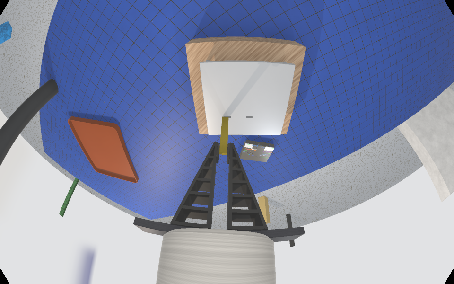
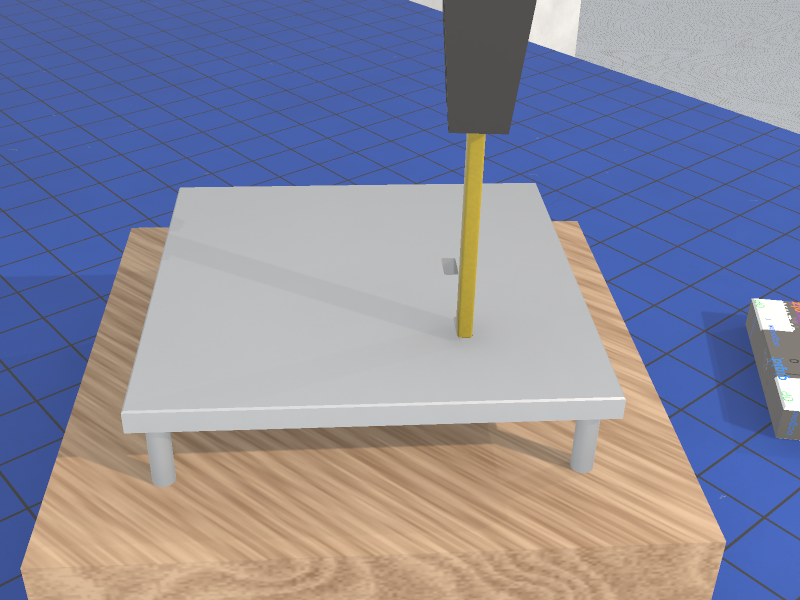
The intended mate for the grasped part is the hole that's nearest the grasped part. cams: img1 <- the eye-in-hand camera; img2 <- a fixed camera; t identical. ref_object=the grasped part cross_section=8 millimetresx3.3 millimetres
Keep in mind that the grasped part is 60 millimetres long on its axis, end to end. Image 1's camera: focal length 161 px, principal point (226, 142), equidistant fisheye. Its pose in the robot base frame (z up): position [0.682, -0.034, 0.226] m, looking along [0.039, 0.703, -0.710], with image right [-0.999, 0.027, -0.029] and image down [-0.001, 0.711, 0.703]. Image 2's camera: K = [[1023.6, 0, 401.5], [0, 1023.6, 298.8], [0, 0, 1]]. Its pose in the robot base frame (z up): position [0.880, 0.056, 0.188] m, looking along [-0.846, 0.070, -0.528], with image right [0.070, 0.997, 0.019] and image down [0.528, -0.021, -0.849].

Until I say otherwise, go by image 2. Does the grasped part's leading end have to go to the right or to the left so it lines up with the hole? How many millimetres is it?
0.3 mm left
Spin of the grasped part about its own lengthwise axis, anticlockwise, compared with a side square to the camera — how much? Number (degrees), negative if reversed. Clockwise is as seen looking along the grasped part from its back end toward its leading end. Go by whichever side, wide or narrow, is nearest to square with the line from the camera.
+4
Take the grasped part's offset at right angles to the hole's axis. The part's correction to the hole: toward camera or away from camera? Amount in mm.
Away from camera, 2.8 mm.
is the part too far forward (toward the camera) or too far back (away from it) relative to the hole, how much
too far forward, 2.8 mm
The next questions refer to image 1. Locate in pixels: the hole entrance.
(227, 117)
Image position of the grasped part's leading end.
(225, 117)
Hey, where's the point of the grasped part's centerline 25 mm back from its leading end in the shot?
(224, 130)
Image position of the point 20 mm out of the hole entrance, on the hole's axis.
(227, 127)
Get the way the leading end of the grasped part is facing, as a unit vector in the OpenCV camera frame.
[0.03, -0.70, 0.71]
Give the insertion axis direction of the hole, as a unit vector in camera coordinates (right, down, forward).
[0.03, -0.70, 0.71]
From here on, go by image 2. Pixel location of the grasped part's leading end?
(464, 328)
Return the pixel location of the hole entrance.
(463, 326)
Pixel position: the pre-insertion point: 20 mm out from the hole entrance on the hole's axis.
(467, 248)
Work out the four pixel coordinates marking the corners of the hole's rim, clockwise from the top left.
(452, 316), (468, 316), (473, 336), (457, 337)
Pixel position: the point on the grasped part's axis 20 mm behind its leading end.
(468, 249)
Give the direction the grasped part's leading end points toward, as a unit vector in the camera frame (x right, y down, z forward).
[-0.02, 0.85, 0.53]
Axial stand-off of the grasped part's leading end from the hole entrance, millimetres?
1.4 mm
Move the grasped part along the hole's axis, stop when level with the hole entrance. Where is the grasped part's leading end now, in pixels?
(463, 333)
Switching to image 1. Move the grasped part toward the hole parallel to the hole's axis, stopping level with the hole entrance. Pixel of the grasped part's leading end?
(225, 117)
